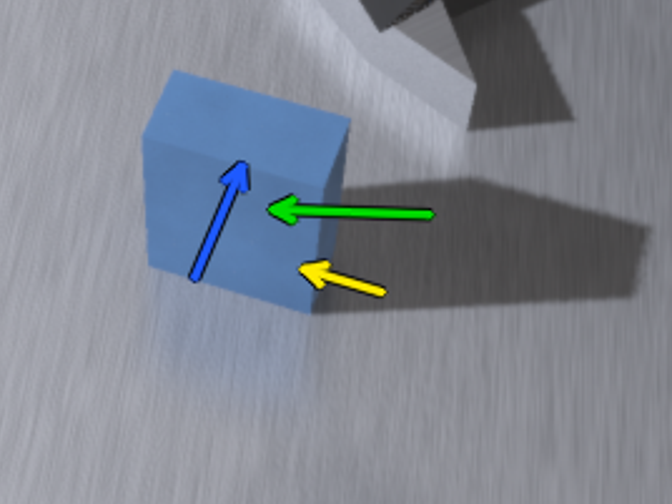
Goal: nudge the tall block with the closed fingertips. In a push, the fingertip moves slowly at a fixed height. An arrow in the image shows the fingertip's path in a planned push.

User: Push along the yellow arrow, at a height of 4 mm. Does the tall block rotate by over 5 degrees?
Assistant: No.
